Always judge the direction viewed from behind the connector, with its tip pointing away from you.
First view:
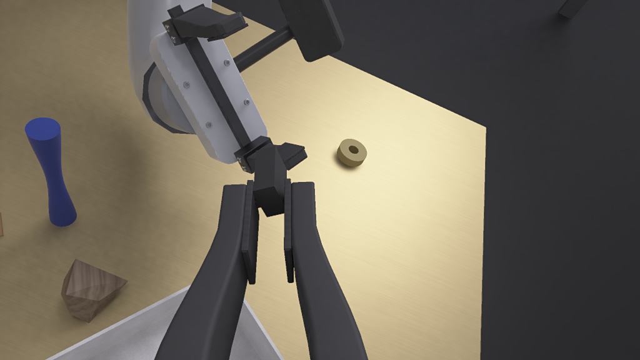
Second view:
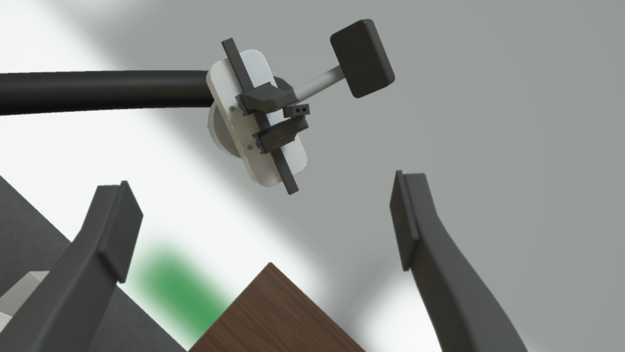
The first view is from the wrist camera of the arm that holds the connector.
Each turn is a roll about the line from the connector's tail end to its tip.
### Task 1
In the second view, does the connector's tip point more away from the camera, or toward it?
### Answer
Toward
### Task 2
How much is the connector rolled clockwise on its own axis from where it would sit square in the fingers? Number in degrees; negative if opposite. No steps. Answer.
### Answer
-16
